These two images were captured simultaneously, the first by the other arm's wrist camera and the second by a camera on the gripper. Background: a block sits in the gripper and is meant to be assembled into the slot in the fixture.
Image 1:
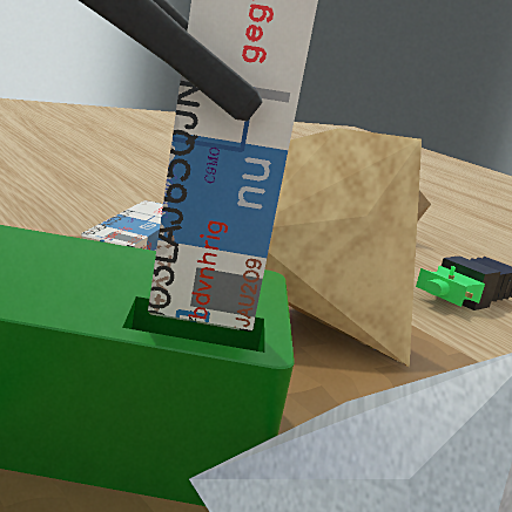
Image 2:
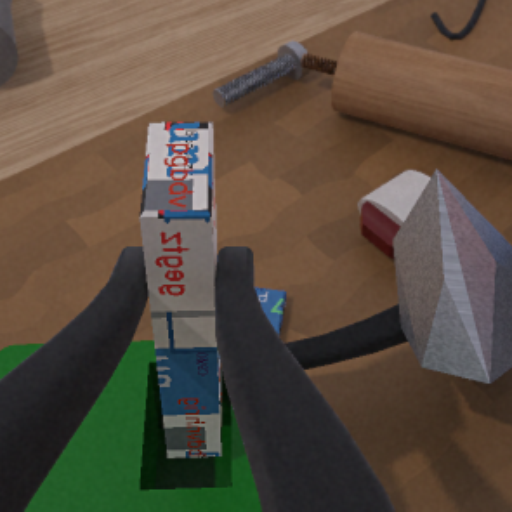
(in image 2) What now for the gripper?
It's lined up and straight, so push it straight in.
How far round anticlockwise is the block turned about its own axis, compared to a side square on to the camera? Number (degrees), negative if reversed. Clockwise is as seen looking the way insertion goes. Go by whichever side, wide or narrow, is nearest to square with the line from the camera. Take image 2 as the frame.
-5
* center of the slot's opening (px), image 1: (196, 322)
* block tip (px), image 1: (201, 314)
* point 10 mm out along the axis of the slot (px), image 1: (203, 280)
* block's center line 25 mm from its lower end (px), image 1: (220, 203)
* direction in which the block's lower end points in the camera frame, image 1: [-0.14, 0.92, 0.37]
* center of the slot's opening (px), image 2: (187, 420)
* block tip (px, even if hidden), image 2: (195, 409)
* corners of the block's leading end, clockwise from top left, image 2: (175, 368), (218, 367), (218, 455), (171, 456)
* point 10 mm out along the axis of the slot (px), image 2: (185, 394)
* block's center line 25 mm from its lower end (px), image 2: (190, 340)
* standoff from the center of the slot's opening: 3.0 mm
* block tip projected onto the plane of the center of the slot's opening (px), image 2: (196, 417)
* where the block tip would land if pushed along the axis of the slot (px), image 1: (199, 326)
